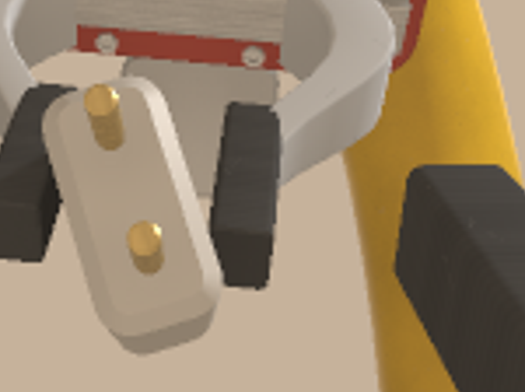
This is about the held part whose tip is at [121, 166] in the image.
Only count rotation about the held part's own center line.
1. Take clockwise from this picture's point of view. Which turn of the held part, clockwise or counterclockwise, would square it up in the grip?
Clockwise

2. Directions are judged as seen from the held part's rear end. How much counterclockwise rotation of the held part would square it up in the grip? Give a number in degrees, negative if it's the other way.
25

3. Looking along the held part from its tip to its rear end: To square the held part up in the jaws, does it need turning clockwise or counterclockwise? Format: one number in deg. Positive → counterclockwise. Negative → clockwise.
-25
